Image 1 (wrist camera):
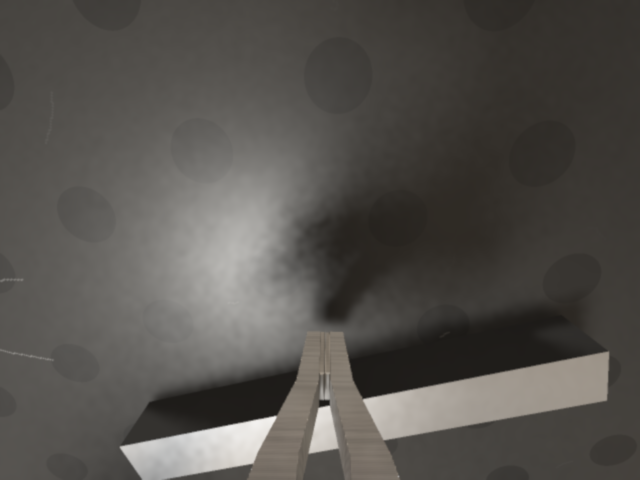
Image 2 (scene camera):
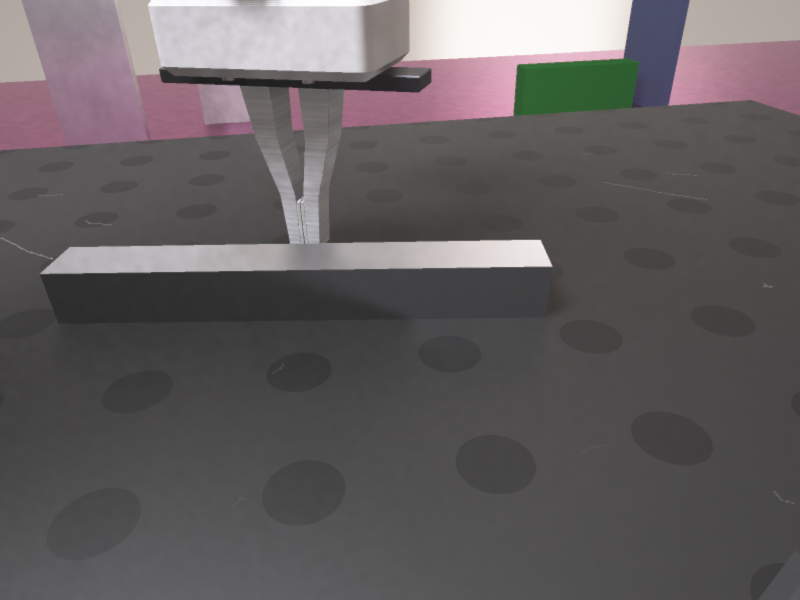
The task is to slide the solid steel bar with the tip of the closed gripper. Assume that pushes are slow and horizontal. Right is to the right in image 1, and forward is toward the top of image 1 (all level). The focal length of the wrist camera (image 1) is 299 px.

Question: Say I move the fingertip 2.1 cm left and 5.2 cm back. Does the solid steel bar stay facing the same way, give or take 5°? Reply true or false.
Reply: false
